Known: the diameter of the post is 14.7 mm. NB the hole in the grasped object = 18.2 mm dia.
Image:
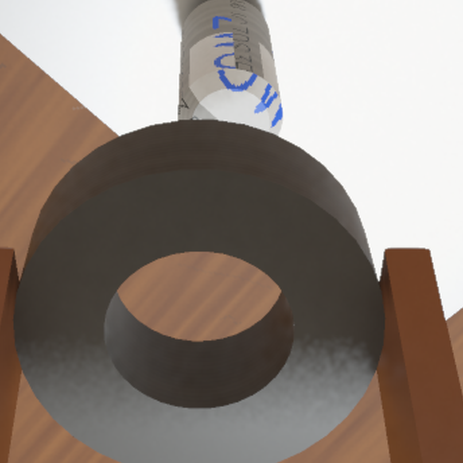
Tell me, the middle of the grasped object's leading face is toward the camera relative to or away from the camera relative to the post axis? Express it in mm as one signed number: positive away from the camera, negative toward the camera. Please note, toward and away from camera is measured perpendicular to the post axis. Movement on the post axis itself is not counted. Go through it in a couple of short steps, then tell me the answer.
Leading end at [199, 269], post at [230, 123]
Gap along the axis ≈ 35.3 mm
Pushed straight on, it lands at [199, 114]
Its miss has a component of 9.8 px toward the camera
Scale that way ≈ 6.56 px/mm
Offset = 9.8 / 6.56 = 1.5 mm
Final answer: -1.5
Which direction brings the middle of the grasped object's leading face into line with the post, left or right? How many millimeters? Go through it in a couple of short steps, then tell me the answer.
Leading end at [199, 269], post at [230, 123]
Gap along the axis ≈ 35.3 mm
Pushed straight on, it lands at [199, 114]
Its miss has a component of 31.4 px left
Scale that way ≈ 7.32 px/mm
Offset = 31.4 / 7.32 = 4.3 mm
Final answer: Right, 4.3 mm
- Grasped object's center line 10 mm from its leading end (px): [199, 332]
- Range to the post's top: 14.4 cm
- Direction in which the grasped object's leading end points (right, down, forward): [0.00, -0.34, 0.94]
